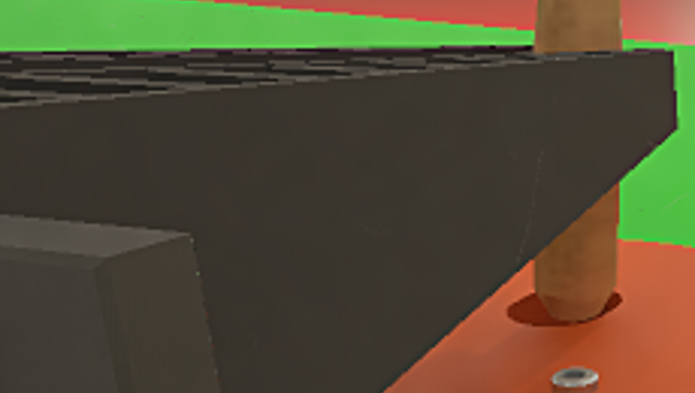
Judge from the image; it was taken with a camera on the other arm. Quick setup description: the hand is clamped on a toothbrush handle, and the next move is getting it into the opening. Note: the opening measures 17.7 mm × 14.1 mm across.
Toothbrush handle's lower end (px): (575, 313)
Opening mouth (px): (564, 305)
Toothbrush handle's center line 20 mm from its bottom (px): (577, 167)

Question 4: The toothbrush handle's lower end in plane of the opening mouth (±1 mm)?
Yes
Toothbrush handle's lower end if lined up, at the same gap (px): (564, 302)
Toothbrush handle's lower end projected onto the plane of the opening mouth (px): (575, 316)
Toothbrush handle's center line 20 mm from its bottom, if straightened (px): (564, 169)

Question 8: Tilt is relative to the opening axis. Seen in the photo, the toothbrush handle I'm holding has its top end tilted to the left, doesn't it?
No

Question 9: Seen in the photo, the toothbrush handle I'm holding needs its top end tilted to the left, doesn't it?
Yes

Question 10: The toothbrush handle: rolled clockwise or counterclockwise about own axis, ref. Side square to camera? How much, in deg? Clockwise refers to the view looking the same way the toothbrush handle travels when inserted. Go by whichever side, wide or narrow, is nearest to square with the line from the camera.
32 deg clockwise

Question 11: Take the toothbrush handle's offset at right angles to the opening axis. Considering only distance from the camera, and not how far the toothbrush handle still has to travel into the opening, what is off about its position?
It is too close to the camera

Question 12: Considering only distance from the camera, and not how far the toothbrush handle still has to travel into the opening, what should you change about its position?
Move it farther from the camera
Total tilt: 5 deg
